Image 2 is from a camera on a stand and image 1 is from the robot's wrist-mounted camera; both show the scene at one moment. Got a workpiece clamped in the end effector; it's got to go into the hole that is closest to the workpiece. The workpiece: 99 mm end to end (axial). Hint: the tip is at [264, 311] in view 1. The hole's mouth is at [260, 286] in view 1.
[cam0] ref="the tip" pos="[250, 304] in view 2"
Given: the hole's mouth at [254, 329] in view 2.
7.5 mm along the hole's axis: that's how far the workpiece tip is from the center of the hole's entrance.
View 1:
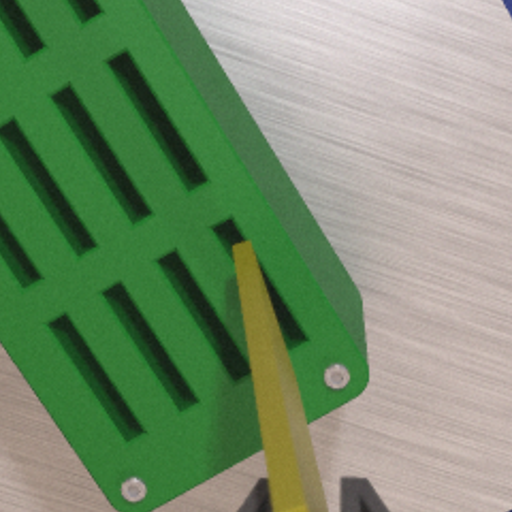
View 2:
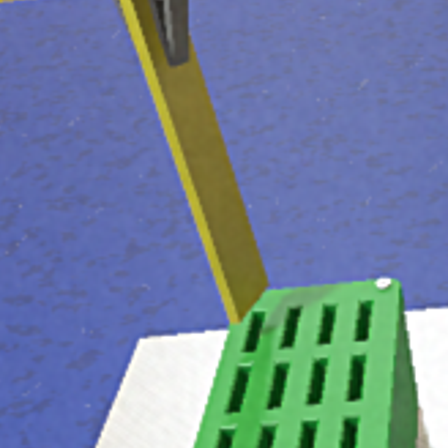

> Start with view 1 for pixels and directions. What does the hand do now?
Swing the workpiece's tail end 6° left, pivoting on its tip. Turn it 14° counterclockwise, as seen from its tail end. Move the workpiece 1.2 mm left and 1.8 mm to the near side. Then slide it straight in.
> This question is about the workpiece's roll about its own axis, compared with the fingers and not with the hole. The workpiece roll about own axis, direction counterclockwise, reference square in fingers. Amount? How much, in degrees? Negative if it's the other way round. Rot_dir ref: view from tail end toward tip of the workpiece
17
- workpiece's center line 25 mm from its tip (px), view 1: [274, 361]
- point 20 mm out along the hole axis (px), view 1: [254, 324]
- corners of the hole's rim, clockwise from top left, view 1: [211, 229], [230, 218], [307, 341], [289, 352]
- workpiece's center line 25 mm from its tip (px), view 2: [225, 228]
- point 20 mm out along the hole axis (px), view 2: [240, 270]
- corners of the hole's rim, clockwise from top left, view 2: [253, 310], [265, 309], [255, 350], [242, 351]
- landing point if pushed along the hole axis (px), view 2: [256, 326]
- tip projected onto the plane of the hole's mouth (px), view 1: [265, 297]
